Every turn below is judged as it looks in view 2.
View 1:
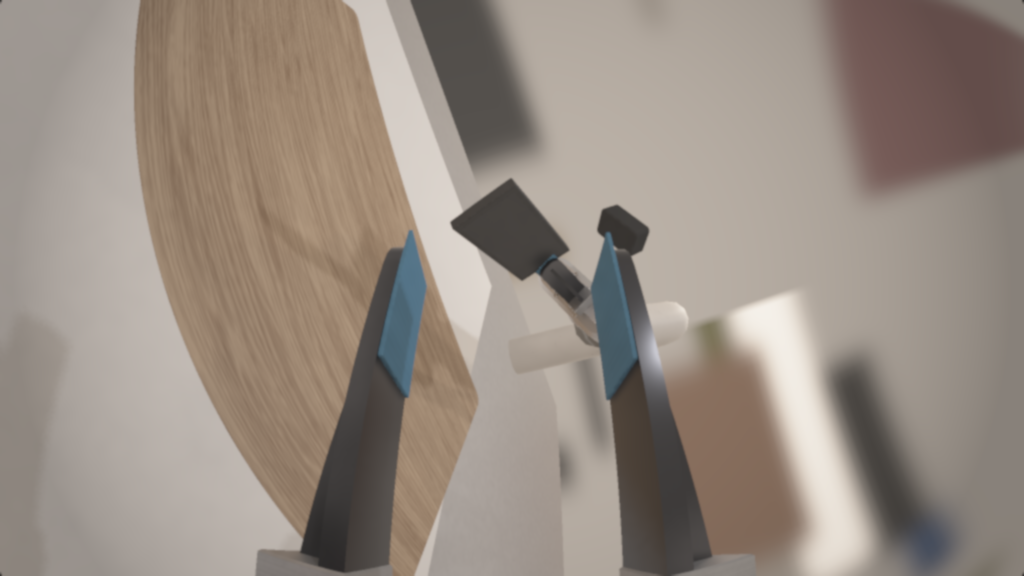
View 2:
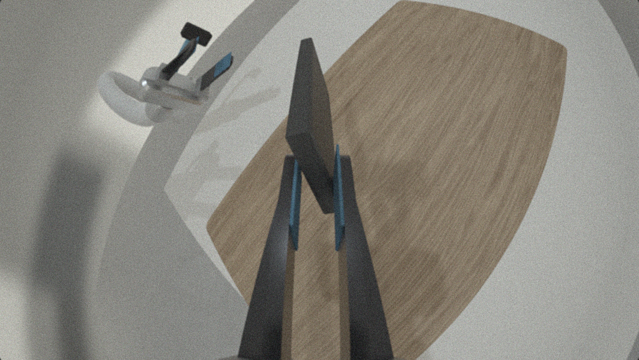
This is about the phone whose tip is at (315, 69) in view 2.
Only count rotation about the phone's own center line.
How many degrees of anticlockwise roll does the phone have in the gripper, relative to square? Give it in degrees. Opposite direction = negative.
16

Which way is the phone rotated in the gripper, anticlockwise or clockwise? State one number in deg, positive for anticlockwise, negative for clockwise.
16
